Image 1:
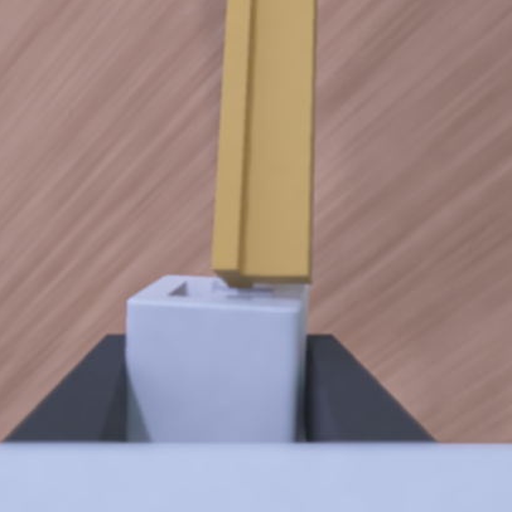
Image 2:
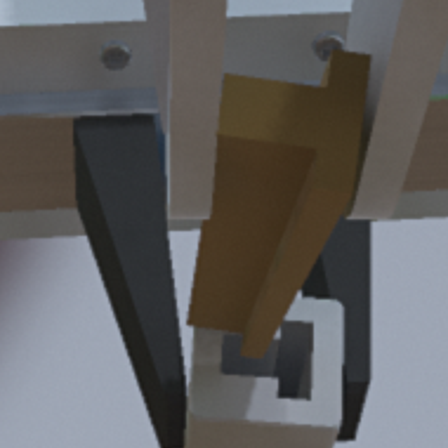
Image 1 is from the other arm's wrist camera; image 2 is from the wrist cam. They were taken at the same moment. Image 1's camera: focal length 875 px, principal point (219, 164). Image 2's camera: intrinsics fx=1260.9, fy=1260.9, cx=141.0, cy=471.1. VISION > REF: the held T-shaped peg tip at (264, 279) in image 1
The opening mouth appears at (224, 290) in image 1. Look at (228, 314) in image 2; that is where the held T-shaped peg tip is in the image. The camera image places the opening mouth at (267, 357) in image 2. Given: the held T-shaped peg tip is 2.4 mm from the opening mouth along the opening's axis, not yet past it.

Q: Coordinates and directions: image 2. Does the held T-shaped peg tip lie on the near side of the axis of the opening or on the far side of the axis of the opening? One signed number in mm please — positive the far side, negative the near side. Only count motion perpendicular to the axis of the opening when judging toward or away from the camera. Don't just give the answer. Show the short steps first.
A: Image 2: tip at (228, 314), opening at (267, 357)
Image 1: tip at (264, 279), opening at (224, 290)
Let g be the gap along the axis, d the offset away from image 2's camera, and s the offset to the right in image 2
s ≈ -6.0 mm
In image 2 it looks 4.9 mm out along the axis: 0.52 g + 0.85 d + 0.03 s = 4.9
In image 1 it looks 1.4 mm out along the axis: 0.99 g - 0.16 d + 0.04 s = 1.4
Solving: g = 2.4 mm, d = 4.5 mm
So: 4.5
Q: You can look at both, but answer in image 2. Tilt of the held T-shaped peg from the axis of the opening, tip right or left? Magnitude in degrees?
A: Left, 3 degrees
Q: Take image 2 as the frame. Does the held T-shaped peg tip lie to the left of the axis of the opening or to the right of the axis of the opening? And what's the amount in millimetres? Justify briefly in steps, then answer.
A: Tip at (228, 314), opening at (267, 357)
Gap along the axis ≈ 2.4 mm
Pushed straight in, it lands at (227, 323)
Its miss has a component of 44.4 px left
Scale that way ≈ 7.36 px/mm
Offset = 44.4 / 7.36 = 6.0 mm
So: Left, 6.0 mm
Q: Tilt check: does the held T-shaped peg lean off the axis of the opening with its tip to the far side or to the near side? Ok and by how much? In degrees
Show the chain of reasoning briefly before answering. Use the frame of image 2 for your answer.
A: If it were straight, the held T-shaped peg would be seen about 33° from end-on
It's seen about 12° from end-on
Its tail end leans 33 - 12 = 21° to the near side, so its tip points to the far side
So: Far side, 21 degrees
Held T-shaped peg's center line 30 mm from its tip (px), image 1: (273, 56)
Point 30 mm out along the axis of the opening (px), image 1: (229, 54)
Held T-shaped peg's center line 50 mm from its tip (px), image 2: (260, 210)
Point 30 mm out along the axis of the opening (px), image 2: (290, 221)
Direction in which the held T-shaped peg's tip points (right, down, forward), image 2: [0.01, 0.07, 1.00]
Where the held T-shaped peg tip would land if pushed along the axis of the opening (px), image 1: (264, 299)
